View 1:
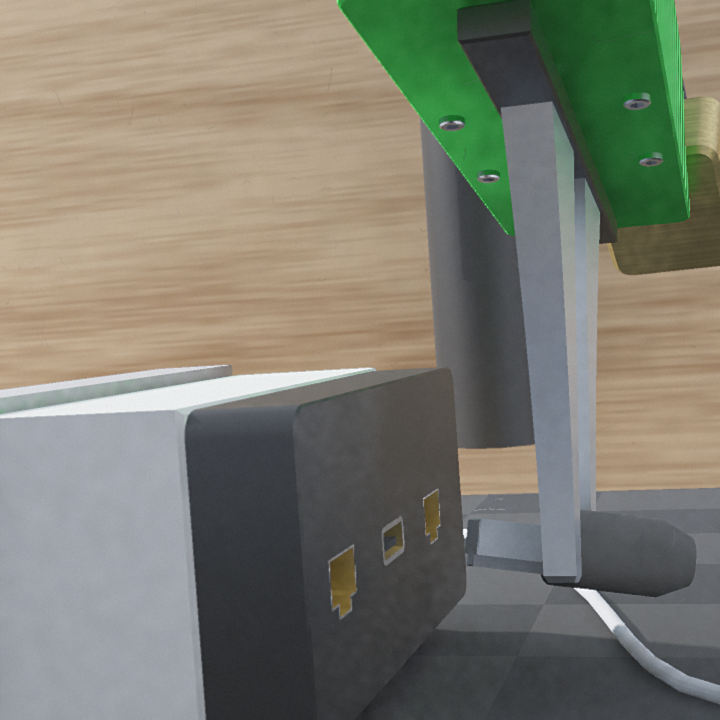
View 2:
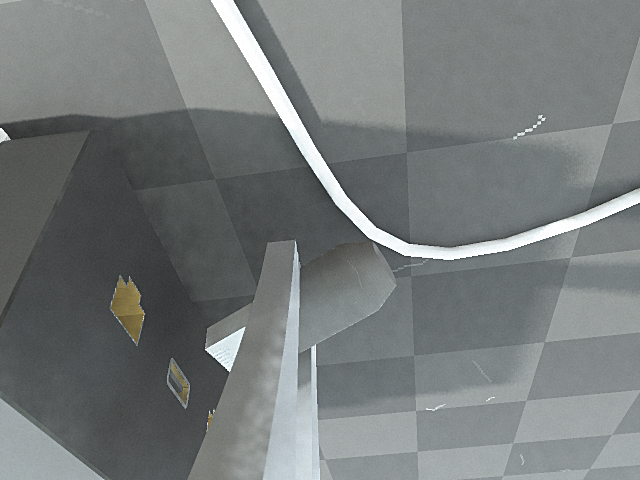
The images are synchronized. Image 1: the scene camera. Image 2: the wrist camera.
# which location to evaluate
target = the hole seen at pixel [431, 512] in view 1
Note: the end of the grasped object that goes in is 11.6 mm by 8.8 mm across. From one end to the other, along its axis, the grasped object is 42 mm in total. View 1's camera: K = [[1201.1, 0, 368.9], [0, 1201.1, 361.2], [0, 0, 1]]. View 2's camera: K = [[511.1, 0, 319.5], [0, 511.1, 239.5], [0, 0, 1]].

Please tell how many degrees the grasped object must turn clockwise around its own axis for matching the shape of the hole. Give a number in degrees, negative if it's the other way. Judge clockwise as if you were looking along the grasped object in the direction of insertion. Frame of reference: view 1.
-12
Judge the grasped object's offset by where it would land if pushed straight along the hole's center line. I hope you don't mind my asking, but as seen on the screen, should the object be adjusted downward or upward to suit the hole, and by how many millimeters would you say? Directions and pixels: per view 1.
Upward, 4.8 mm
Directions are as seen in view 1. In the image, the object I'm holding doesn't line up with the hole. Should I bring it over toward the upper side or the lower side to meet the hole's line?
upper
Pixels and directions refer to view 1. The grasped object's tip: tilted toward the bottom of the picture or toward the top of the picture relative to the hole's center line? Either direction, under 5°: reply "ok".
Up
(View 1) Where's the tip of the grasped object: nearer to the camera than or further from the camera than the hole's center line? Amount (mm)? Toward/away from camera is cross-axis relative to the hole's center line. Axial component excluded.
20.1 mm nearer
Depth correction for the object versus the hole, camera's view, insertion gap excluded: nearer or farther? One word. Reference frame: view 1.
farther
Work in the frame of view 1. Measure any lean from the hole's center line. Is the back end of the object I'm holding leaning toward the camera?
No.
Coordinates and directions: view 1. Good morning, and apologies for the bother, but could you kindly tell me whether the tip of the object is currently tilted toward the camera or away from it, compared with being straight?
Toward
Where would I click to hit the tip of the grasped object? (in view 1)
(472, 536)
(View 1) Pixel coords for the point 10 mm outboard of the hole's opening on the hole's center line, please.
(479, 511)
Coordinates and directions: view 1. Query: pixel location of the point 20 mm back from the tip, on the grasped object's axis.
(575, 548)
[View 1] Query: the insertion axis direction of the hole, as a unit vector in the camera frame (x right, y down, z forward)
[-0.95, 0.06, 0.29]
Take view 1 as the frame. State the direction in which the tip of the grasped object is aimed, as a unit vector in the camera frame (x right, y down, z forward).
[-0.99, -0.13, -0.10]
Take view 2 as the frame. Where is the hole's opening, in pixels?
(128, 310)
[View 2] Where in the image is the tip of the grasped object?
(221, 354)
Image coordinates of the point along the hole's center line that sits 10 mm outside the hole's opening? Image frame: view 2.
(178, 305)
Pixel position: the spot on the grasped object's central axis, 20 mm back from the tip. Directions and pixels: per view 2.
(296, 312)
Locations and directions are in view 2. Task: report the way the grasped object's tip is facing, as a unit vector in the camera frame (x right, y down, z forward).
[-0.84, 0.50, 0.20]
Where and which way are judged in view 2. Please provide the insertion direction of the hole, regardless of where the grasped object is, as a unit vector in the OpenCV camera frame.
[-0.99, 0.11, 0.07]
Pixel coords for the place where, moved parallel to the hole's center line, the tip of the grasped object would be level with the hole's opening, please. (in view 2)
(166, 359)
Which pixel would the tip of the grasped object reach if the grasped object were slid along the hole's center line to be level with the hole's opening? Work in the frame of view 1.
(406, 537)
